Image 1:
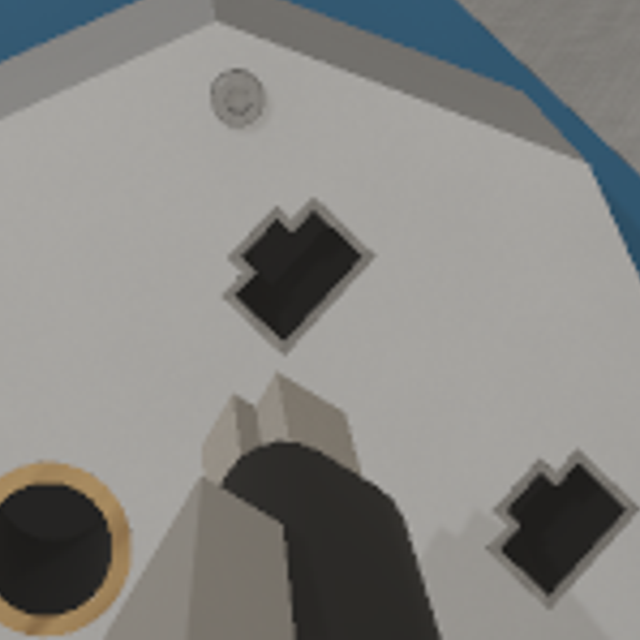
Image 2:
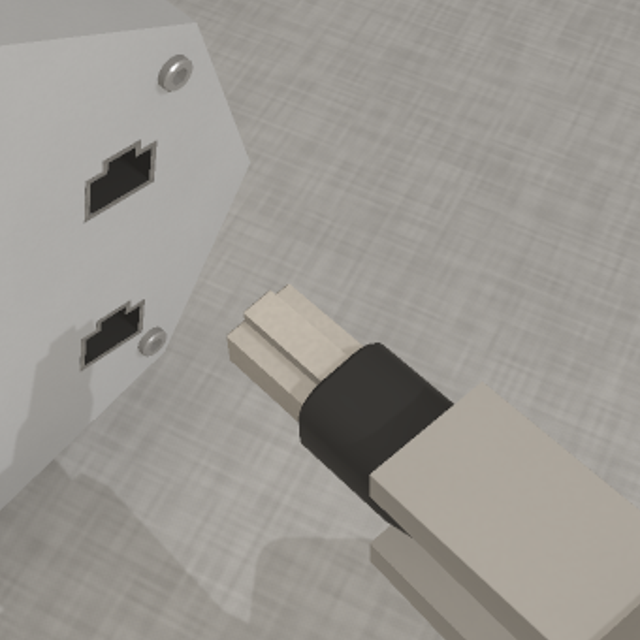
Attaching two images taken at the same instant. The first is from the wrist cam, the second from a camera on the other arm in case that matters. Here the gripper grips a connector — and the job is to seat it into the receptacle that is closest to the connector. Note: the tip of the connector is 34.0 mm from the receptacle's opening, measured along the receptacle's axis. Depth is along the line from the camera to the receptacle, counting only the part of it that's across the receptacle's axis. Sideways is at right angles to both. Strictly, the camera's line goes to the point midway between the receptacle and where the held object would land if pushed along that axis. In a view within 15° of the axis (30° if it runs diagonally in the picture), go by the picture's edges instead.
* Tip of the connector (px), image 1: [274, 452]
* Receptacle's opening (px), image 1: [298, 275]
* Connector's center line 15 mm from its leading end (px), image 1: [291, 557]
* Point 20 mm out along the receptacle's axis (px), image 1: [320, 361]
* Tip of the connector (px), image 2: [258, 321]
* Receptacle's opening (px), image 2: [120, 181]
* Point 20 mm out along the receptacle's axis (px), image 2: [210, 259]
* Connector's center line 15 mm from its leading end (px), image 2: [338, 391]
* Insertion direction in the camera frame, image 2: [-0.61, -0.57, 0.54]
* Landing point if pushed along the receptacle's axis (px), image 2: [98, 180]
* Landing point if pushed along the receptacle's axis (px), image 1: [247, 287]

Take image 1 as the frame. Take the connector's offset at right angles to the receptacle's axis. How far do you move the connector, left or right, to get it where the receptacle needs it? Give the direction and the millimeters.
5.5 mm right

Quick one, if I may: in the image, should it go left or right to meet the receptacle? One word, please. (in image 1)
right

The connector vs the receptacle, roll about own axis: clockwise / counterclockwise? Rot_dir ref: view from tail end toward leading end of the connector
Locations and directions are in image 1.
Counterclockwise

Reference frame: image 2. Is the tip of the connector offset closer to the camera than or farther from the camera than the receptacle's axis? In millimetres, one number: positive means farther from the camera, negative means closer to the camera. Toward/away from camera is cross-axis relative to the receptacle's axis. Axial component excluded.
-5.1

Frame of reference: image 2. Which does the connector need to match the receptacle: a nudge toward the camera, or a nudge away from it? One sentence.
It needs a nudge away from the camera.
